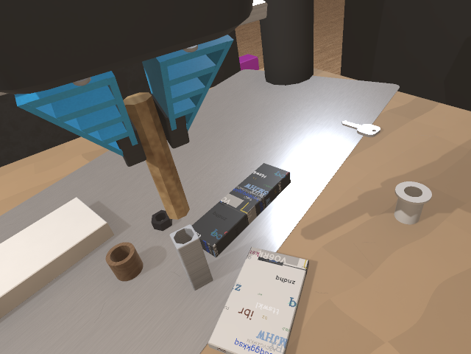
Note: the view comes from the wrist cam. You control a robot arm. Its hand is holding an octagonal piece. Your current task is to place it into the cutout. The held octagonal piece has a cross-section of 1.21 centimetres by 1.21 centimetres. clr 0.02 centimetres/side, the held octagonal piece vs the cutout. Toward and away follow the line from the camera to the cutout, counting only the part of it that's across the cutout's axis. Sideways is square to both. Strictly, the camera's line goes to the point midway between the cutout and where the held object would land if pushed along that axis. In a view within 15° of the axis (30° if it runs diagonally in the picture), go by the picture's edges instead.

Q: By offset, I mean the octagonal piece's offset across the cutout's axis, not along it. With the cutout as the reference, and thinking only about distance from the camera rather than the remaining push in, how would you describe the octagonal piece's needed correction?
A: Further from the camera
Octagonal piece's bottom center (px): [178, 211]
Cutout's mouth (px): [183, 235]
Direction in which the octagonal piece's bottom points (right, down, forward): [0.15, 0.78, 0.60]
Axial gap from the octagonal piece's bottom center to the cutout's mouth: 27.6 mm
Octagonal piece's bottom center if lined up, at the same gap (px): [171, 204]
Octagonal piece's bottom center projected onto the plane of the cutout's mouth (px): [190, 243]
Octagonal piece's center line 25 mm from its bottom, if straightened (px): [165, 176]
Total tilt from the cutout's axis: 0°
